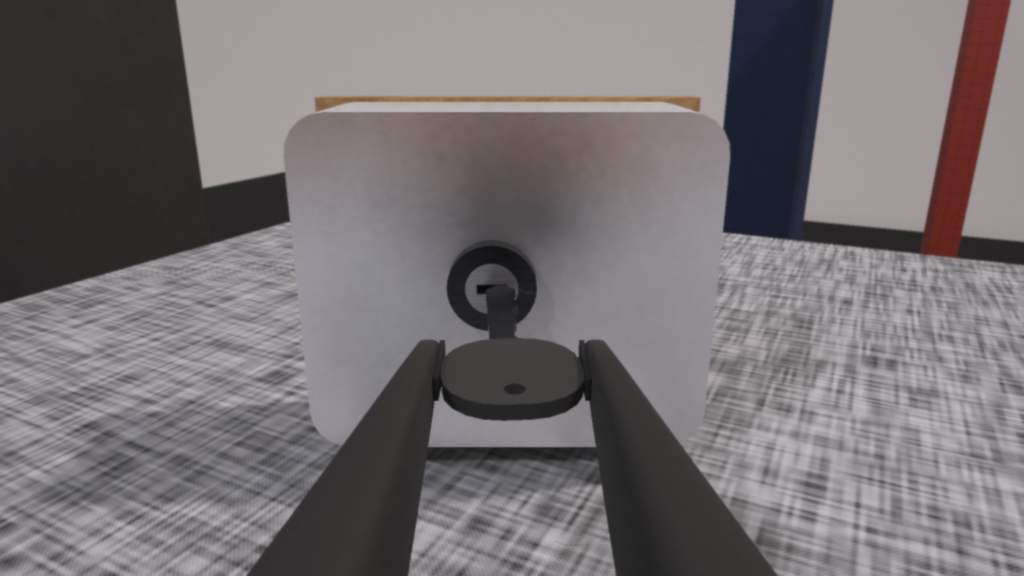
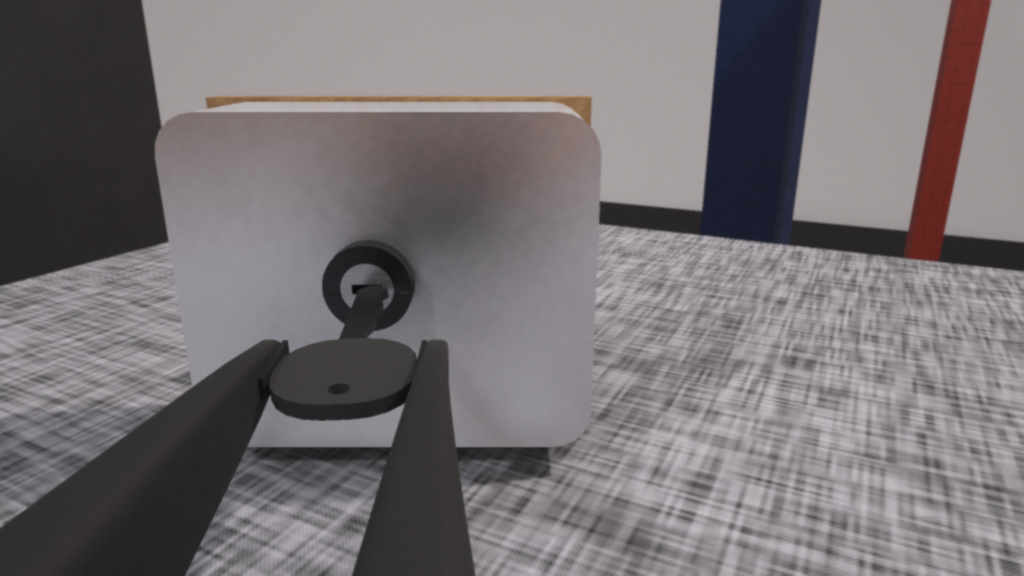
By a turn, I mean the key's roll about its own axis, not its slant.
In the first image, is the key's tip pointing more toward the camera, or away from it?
away
